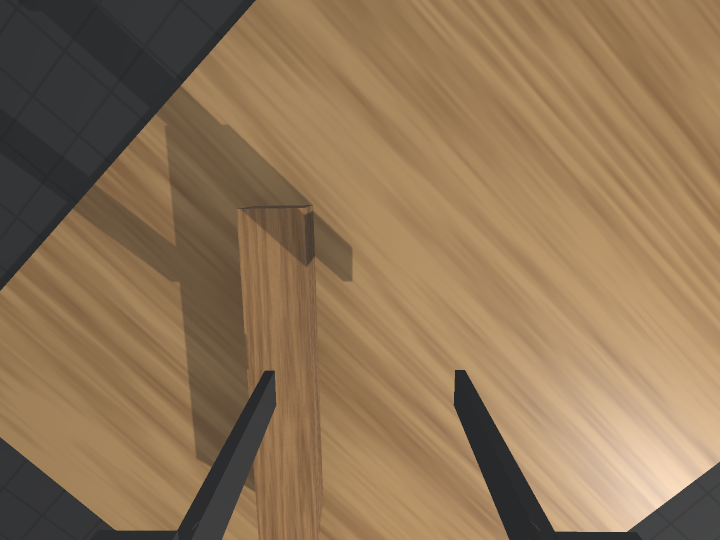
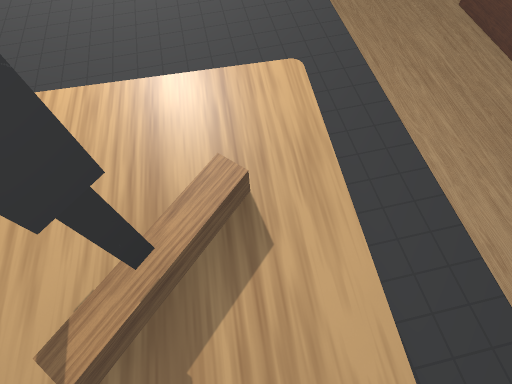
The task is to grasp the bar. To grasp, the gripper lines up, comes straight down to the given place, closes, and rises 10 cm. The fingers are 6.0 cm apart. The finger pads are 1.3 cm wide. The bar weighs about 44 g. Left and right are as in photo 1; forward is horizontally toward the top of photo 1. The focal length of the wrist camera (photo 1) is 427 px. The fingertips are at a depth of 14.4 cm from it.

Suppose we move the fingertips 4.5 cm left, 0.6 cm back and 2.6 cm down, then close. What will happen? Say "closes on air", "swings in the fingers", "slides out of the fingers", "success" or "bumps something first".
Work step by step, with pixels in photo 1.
Open fingertips: (177, 371) and (327, 371)
Their height above the table: 0.7 cm
Way in: clear.
The fingers overlap it by 1.8 cm from their tips.
Width at the pads: 2.1 cm
Once gripped, the pads press on it head-on.
Weight: about 44 g
Center of mass: (286, 376), 0.0 cm horizontally from the middle of where it's gripped
The pads can hold that.
Answer: success
